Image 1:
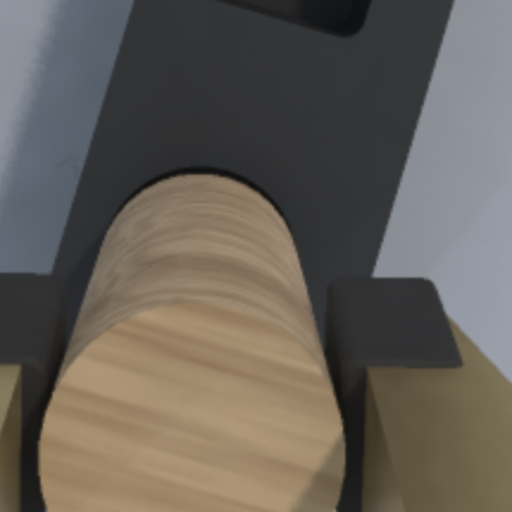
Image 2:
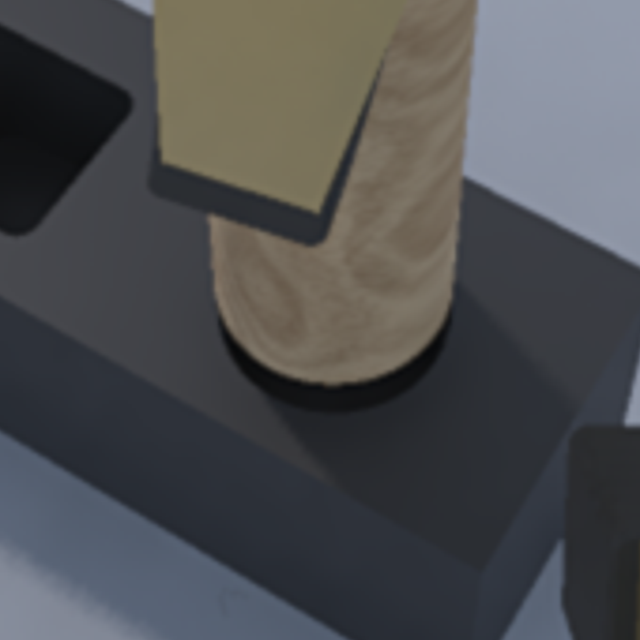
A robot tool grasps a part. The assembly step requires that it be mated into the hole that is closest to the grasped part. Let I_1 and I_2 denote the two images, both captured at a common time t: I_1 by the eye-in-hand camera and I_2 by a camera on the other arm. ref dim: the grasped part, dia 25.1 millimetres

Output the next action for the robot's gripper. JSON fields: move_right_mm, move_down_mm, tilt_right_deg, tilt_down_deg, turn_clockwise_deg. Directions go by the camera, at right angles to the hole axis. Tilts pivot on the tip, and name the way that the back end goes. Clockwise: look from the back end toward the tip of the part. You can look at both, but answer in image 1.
{"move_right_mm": 0.1, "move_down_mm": 0.1, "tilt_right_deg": 0, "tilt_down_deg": 0, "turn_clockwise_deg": 0}
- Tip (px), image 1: [198, 275]
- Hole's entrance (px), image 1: [199, 265]
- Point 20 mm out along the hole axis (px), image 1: [198, 299]
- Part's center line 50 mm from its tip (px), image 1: [195, 383]
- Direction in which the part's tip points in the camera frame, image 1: [-0.05, 0.02, 1.00]
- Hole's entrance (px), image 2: [334, 306]
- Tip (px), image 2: [334, 275]
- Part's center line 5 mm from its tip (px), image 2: [334, 251]
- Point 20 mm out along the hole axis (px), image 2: [335, 209]
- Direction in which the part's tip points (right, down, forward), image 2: [-0.02, 0.62, 0.78]
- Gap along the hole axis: 6.7 mm
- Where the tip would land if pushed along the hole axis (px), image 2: [333, 306]
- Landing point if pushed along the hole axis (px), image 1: [198, 264]
